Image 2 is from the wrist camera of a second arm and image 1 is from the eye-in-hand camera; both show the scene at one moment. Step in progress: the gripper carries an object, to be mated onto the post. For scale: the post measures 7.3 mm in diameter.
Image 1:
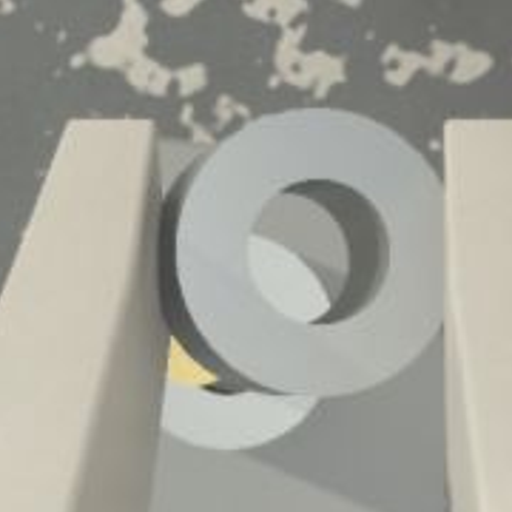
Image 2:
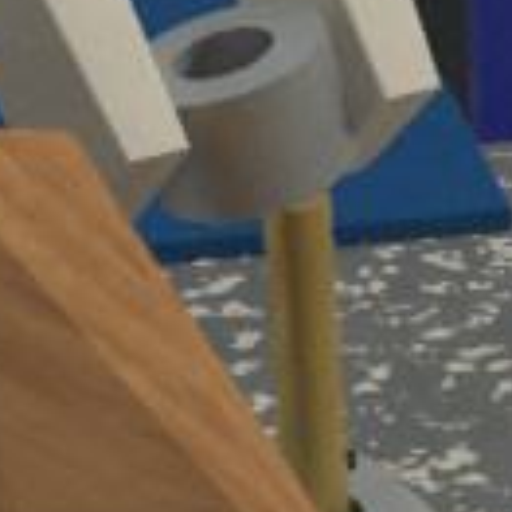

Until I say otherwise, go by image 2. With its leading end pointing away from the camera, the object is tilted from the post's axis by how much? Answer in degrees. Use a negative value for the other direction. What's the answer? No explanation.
8
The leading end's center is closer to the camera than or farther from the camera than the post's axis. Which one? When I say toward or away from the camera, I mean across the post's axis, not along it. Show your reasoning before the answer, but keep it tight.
Leading end at (259, 169), post at (296, 197)
Gap along the axis ≈ 6.7 mm
Pushed straight on, it lands at (263, 231)
Its miss has a component of 31.1 px closer to the camera
Scale that way ≈ 3.42 px/mm
Offset = 31.1 / 3.42 = 9.1 mm
=> Closer
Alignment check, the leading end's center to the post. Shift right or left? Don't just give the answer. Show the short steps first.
Leading end at (259, 169), post at (296, 197)
Gap along the axis ≈ 6.7 mm
Pushed straight on, it lands at (263, 231)
Its miss has a component of 34.4 px left
Scale that way ≈ 9.58 px/mm
Offset = 34.4 / 9.58 = 3.6 mm
=> Right
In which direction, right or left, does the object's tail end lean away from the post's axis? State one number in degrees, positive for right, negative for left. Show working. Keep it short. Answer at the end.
Leading end at (259, 169)
10 mm back along its center line: (231, 84)
If it were straight, that would be at (252, 75)
The difference has a component of 21.1 px left
At about 10.06 px/mm, that's 21.1 / 10.06 = 2.1 mm
Its tail end leans asin(2.1 / 10) = 12° that way, so its leading end points right
=> -12
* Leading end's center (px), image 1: (282, 260)
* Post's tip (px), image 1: (193, 340)
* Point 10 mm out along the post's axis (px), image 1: (182, 340)
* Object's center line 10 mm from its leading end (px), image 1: (309, 254)
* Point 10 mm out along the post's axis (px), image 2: (290, 108)
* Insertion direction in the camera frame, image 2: [0.05, 0.92, 0.39]
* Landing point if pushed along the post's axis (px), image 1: (286, 263)
